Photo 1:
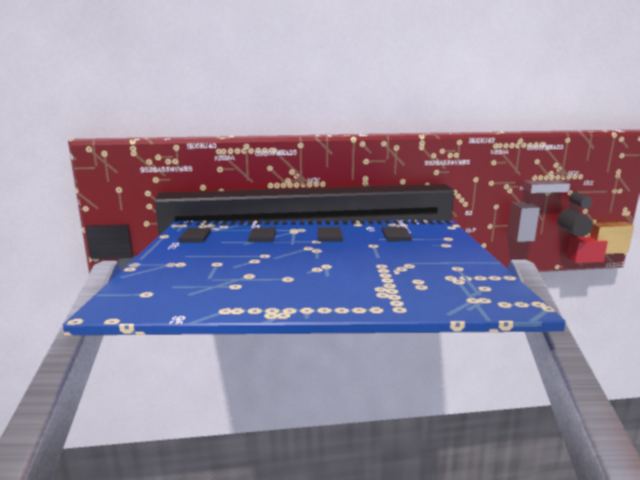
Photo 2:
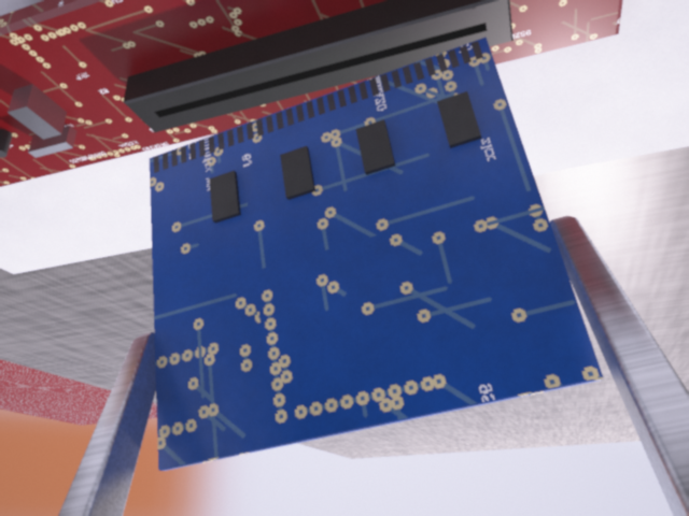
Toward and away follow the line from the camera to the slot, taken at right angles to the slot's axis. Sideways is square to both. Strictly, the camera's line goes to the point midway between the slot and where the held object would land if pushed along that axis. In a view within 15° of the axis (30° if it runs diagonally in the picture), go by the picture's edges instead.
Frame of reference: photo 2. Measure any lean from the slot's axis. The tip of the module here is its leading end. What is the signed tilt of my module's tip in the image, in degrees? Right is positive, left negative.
-8°

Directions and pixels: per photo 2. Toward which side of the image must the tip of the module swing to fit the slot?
Right

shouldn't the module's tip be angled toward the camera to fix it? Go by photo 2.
no

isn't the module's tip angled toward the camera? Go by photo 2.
yes

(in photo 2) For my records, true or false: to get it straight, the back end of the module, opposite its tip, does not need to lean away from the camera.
True
